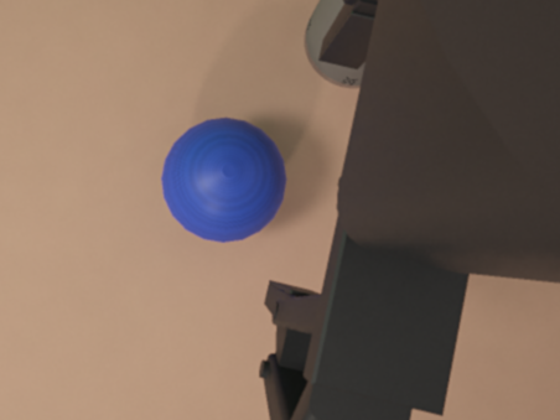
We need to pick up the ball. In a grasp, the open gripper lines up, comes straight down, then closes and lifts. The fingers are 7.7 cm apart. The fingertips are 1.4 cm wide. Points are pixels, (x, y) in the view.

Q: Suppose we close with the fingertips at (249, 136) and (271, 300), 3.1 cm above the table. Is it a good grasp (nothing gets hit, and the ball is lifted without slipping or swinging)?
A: No.
